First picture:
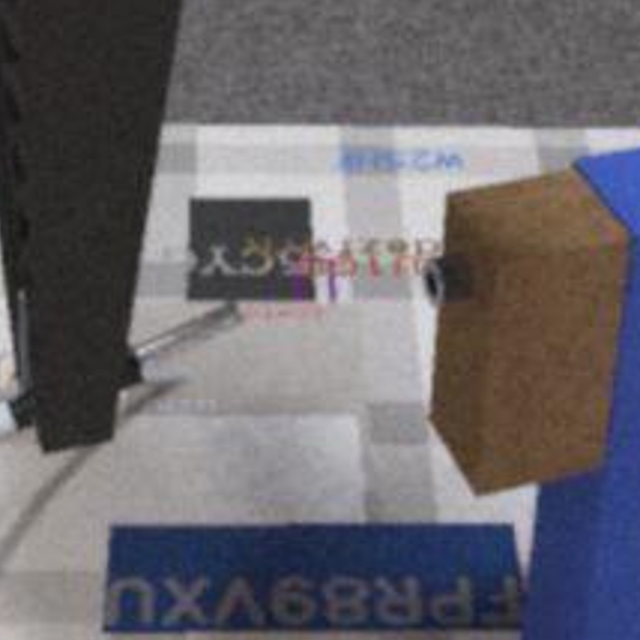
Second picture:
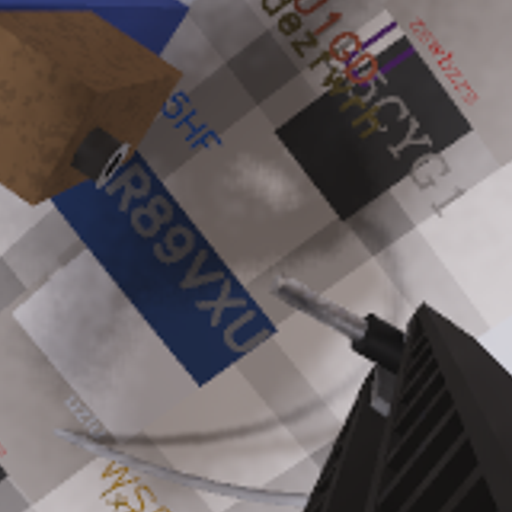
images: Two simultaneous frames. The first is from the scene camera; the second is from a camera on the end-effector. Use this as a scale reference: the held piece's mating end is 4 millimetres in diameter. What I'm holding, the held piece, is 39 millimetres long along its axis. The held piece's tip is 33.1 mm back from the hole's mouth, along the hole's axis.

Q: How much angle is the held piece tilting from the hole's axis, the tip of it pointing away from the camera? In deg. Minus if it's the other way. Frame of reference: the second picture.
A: -18
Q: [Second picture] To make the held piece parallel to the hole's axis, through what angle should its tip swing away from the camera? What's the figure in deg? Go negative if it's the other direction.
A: 18
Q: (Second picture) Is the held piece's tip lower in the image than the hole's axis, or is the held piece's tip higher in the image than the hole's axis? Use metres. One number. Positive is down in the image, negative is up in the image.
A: 0.0007
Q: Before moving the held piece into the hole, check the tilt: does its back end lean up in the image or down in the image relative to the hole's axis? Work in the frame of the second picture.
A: Up
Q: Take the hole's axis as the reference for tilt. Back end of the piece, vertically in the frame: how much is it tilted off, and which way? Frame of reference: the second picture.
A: 5°, up
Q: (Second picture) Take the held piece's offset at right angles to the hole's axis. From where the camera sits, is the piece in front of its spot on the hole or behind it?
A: in front
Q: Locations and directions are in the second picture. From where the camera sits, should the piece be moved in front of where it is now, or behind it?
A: behind
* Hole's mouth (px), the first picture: (432, 283)
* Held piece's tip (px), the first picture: (240, 310)
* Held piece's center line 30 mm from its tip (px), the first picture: (65, 392)
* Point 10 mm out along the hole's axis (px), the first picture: (375, 294)
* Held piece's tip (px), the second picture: (274, 283)
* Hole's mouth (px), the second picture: (112, 165)
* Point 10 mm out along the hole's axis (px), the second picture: (161, 199)
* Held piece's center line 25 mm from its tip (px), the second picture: (395, 350)
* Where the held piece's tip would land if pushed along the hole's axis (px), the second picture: (108, 167)
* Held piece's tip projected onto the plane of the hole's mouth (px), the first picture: (432, 272)
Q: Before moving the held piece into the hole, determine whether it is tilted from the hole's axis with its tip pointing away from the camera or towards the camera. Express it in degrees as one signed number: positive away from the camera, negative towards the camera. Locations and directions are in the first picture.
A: -13
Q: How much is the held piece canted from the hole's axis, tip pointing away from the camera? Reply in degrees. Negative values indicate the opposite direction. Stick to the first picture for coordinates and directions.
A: -13
